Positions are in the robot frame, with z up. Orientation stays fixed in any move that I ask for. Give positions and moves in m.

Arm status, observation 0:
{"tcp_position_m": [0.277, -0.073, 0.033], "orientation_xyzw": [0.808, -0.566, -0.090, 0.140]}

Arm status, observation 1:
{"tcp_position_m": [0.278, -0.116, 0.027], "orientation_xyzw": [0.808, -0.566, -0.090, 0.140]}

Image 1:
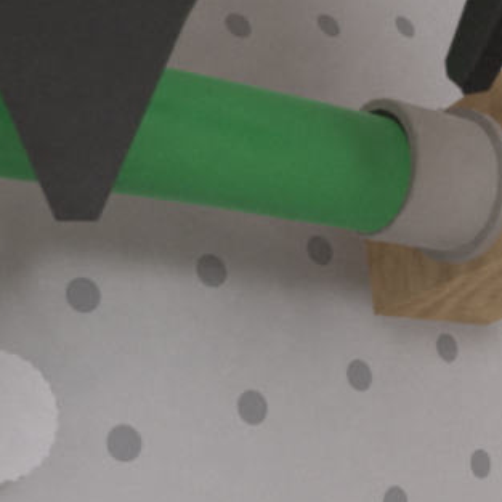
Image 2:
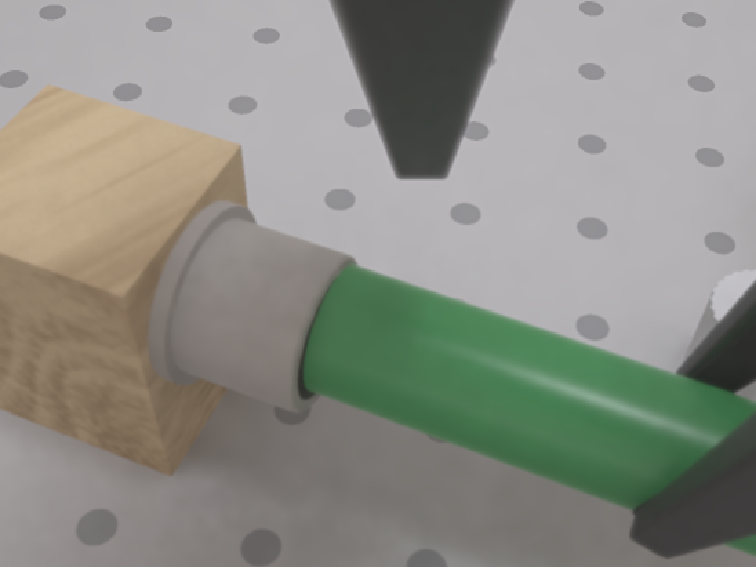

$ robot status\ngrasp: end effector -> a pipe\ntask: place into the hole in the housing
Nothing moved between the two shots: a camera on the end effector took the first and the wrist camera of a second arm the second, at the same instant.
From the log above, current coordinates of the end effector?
[0.278, -0.116, 0.027]

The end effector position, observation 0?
[0.277, -0.073, 0.033]
